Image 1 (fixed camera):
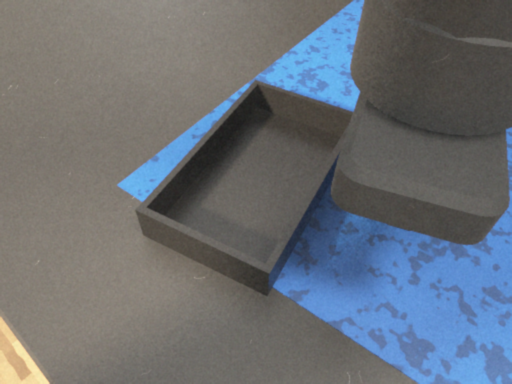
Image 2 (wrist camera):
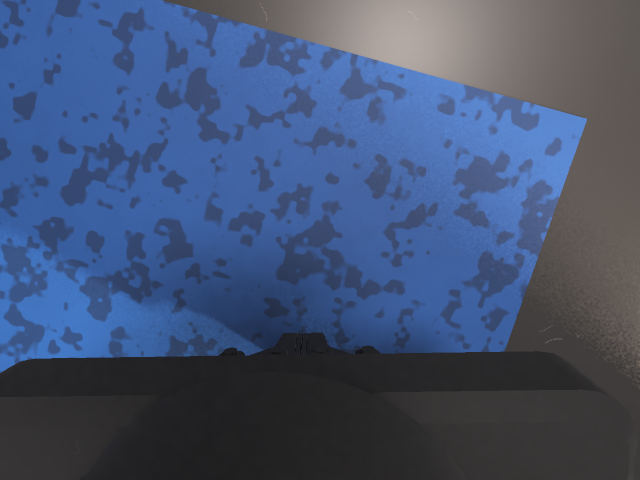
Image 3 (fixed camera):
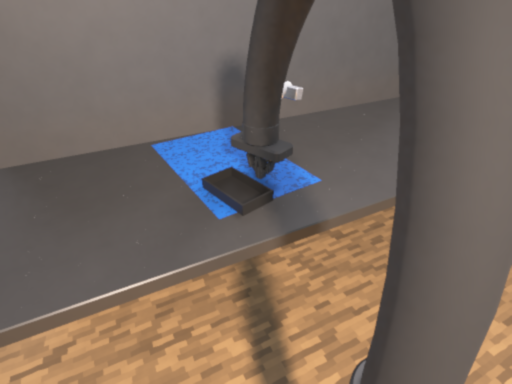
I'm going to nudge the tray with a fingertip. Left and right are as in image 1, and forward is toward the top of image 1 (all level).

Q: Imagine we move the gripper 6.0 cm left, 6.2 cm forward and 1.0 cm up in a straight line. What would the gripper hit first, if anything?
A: The tray
